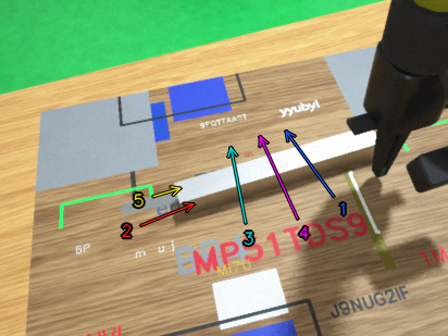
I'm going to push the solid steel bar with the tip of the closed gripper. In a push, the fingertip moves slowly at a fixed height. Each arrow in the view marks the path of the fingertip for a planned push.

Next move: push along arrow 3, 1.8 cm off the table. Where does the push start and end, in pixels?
From (245, 223) to (230, 147)

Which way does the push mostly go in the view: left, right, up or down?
up

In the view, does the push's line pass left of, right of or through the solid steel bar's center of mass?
Left of it

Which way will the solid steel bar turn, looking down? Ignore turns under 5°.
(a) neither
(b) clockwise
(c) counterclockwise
b
